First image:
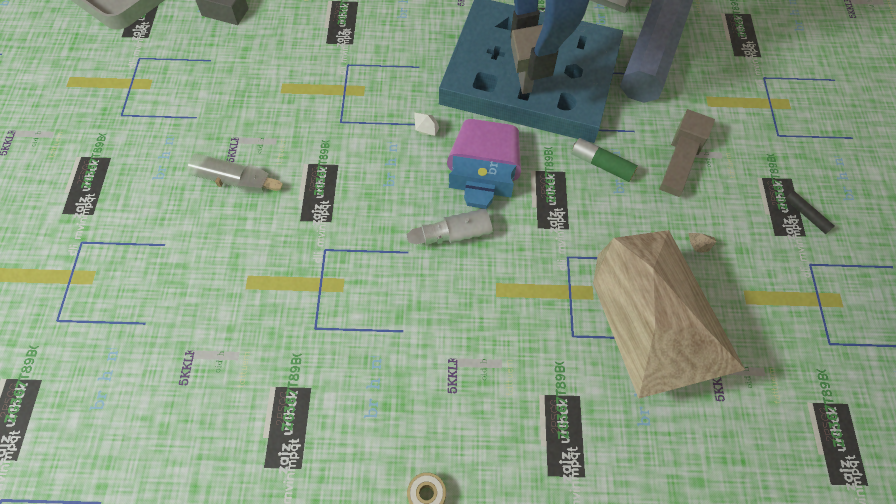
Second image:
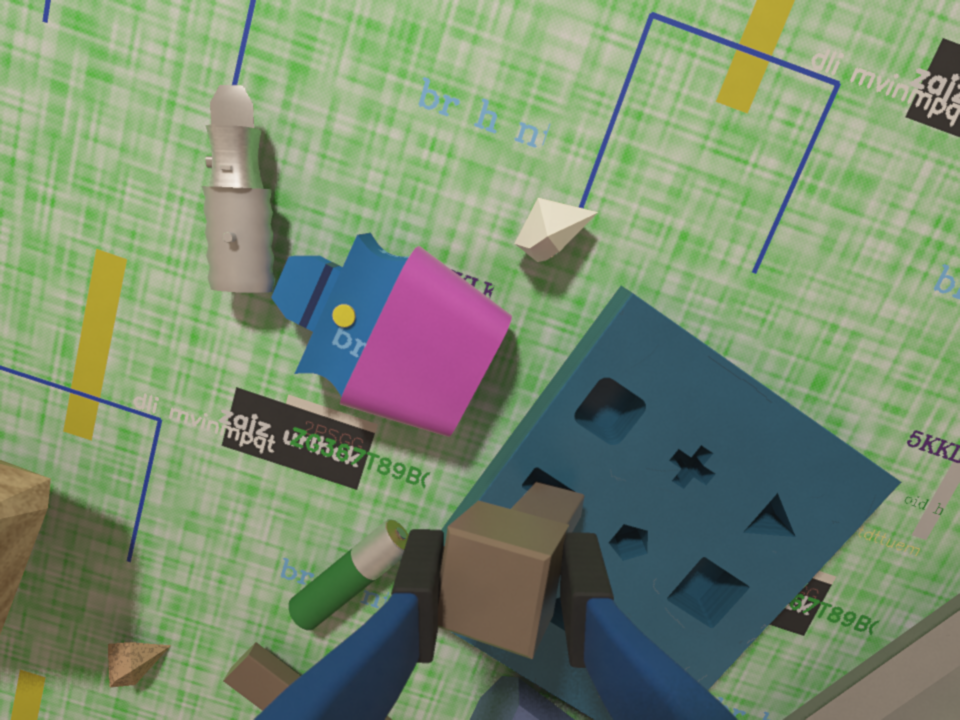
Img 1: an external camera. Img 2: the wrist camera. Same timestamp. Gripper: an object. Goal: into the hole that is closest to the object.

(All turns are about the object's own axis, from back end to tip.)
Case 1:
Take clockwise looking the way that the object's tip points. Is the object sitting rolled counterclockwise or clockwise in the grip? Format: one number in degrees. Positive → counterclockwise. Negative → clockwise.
-9
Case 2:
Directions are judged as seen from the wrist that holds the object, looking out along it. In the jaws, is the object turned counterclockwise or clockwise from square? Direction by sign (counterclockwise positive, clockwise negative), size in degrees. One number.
-9
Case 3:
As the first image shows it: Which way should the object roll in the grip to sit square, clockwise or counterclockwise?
counterclockwise
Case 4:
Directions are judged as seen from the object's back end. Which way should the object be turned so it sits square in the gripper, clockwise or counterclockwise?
counterclockwise
